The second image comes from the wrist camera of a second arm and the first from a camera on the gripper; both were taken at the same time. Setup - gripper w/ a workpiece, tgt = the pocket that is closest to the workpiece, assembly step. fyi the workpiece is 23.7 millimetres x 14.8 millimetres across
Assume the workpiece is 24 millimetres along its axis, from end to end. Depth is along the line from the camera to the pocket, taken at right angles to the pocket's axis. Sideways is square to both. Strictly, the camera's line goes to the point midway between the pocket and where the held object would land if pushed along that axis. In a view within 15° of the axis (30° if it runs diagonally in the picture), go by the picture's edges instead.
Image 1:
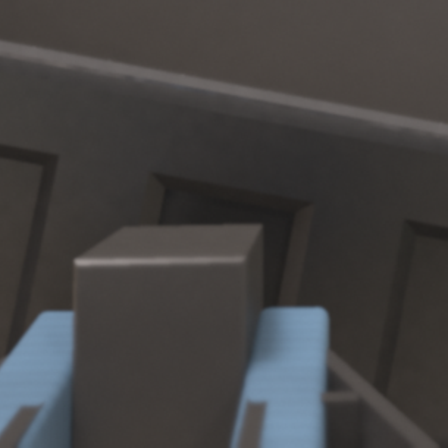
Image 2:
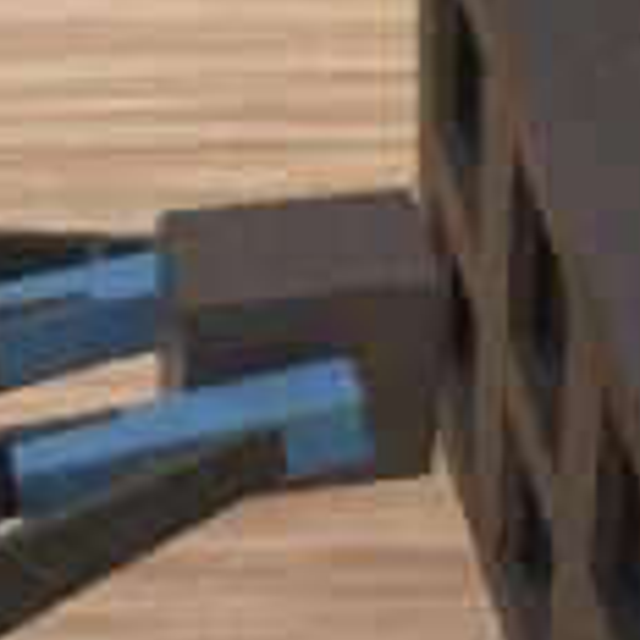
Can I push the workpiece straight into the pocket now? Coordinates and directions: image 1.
Not yet. Tilt the workpiece's tail end 2° right and 5° away from the camera, pivoting on its leading end. Roll it 11° clockwise, as seen from its tail end. Then push it straight in.
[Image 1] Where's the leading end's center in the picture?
(193, 339)
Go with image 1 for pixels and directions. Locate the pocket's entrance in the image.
(208, 308)
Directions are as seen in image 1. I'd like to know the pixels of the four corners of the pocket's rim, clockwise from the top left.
(162, 191), (295, 216), (254, 426), (121, 402)
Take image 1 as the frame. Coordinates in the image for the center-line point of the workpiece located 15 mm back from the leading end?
(173, 374)
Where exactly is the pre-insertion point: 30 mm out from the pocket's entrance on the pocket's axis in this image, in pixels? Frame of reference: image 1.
(172, 406)
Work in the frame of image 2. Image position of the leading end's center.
(421, 332)
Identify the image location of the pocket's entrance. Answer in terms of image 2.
(536, 313)
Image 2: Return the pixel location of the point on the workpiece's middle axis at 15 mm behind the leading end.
(267, 348)
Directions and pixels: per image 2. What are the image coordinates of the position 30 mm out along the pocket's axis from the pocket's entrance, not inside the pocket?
(230, 370)
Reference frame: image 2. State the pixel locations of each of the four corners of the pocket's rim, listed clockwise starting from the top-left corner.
(518, 168), (563, 291), (553, 455), (511, 333)
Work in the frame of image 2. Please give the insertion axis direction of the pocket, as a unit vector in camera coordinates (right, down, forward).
[0.98, -0.17, 0.13]
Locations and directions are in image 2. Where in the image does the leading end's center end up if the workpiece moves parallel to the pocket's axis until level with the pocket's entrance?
(535, 310)
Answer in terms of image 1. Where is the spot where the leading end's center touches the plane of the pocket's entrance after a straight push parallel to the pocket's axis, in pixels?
(205, 308)
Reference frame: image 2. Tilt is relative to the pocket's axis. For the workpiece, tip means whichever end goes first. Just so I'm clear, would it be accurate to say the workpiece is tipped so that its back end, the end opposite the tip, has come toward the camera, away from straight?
Yes
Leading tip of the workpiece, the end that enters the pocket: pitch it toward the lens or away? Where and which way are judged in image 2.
Toward the lens
